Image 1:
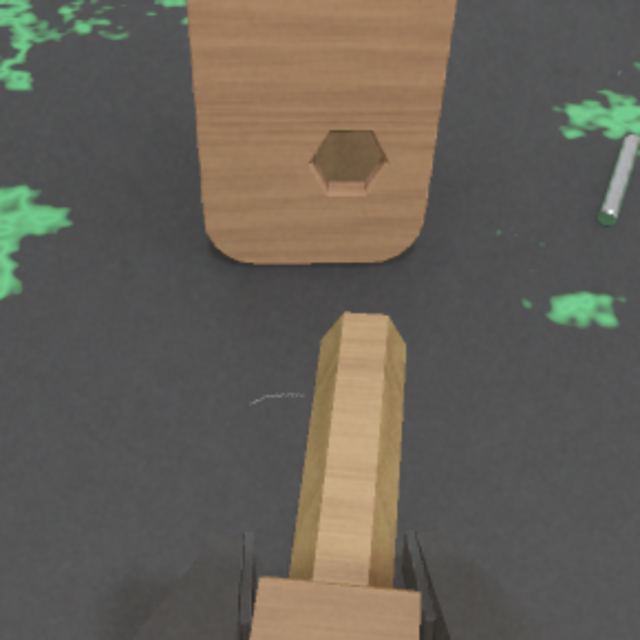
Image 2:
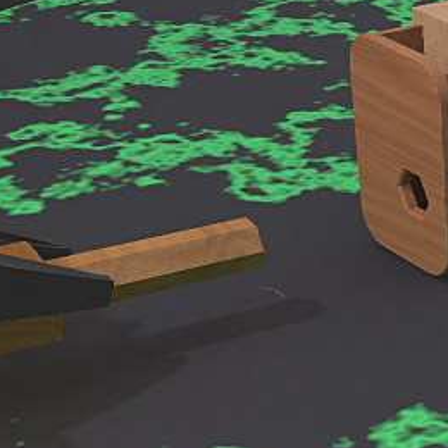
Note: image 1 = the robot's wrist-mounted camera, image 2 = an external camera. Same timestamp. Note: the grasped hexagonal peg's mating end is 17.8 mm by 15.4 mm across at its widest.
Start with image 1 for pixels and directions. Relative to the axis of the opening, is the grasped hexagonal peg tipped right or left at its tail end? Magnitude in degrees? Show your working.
Tip at [364, 340]
50 mm back along its center line: [345, 531]
If it were straight, that would be at [380, 532]
The difference has a component of 35.2 px left
At about 5.65 px/mm, that's 35.2 / 5.65 = 6.2 mm
Its tail end leans asin(6.2 / 50) = 7° that way, so its tip points right
Answer: left, 7 degrees
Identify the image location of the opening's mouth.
[348, 164]
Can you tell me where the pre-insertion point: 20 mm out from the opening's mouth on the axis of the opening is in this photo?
[353, 212]
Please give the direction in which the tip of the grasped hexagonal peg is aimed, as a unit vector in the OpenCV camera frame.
[0.13, -0.81, 0.58]
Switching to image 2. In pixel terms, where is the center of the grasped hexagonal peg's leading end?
[255, 241]
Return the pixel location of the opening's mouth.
[412, 194]
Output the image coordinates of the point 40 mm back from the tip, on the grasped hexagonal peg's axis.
[137, 268]
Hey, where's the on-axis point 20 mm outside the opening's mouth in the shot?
[365, 207]
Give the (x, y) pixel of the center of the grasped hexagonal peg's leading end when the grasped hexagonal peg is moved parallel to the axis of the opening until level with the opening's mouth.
[413, 197]
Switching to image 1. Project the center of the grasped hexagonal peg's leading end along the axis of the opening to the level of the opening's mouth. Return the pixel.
[348, 168]
